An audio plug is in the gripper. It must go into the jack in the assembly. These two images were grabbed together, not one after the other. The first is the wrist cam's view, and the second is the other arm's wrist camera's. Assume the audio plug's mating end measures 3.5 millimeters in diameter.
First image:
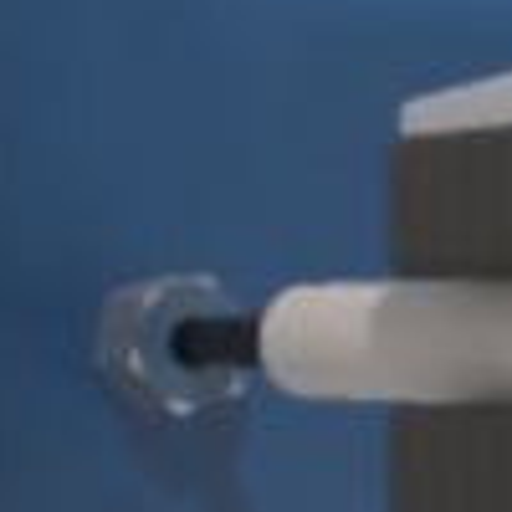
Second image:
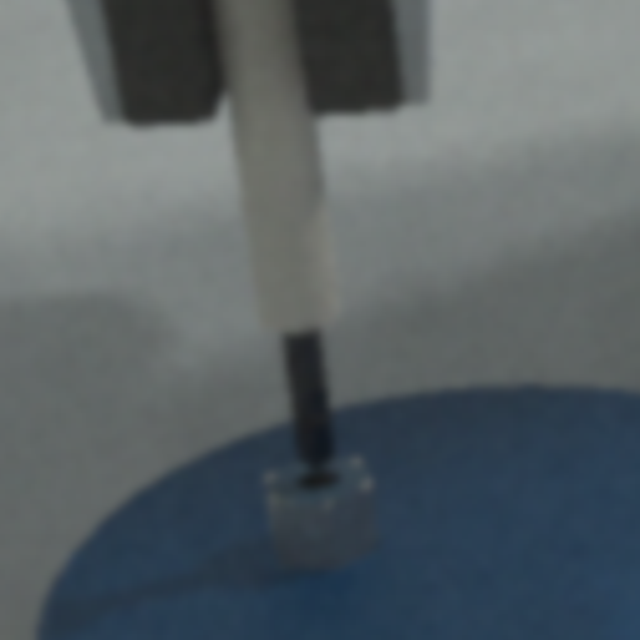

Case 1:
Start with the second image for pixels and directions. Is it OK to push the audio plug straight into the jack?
Yes. It's lined up and straight, so push it straight in.
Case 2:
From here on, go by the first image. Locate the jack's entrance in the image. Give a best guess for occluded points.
(193, 343)
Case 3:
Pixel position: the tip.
(207, 341)
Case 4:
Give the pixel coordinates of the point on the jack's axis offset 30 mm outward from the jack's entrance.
(426, 344)
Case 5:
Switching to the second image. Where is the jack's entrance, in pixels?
(318, 480)
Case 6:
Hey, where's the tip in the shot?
(317, 461)
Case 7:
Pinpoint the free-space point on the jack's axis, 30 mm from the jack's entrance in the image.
(276, 157)
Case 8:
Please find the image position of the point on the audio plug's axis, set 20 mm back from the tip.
(290, 248)
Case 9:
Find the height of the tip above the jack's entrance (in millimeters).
1.9 mm
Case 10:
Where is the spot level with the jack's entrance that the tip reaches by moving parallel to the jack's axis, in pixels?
(320, 480)
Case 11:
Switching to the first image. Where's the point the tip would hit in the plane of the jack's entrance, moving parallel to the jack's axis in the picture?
(194, 341)
